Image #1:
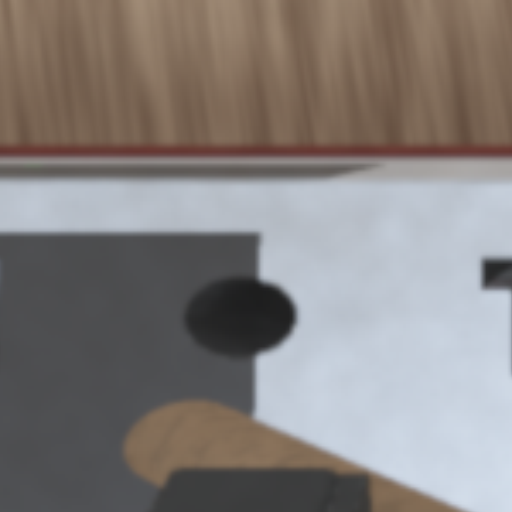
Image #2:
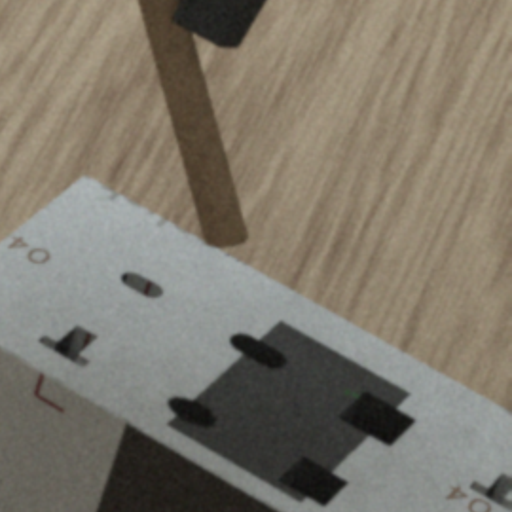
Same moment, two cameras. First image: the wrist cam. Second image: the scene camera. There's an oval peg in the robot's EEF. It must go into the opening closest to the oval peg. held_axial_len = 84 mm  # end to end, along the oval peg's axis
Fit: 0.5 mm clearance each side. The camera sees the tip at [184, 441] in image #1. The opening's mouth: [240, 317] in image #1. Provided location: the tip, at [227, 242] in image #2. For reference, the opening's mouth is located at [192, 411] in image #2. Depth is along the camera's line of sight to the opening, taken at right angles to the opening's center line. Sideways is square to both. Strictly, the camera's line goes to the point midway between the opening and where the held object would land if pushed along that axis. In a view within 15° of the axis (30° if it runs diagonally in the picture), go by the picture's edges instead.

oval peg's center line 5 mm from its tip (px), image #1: [211, 454]
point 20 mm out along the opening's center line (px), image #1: [154, 356]
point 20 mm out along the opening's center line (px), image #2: [226, 313]
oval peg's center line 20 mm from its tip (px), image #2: [194, 122]
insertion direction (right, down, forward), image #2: [-0.16, 0.75, 0.64]
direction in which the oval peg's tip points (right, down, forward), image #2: [0.31, 0.90, 0.31]
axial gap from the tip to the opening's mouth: 29.1 mm
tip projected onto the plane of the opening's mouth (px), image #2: [177, 386]
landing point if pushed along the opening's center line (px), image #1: [303, 367]
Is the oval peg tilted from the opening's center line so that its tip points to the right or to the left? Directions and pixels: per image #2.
right
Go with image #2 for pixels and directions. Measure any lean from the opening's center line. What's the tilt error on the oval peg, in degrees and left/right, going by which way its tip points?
32° right
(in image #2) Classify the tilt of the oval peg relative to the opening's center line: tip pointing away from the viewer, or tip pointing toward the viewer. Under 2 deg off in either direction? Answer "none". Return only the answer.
toward
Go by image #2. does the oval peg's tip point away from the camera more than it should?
no
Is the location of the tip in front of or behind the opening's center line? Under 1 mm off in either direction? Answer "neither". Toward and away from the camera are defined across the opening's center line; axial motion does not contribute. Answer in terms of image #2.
behind
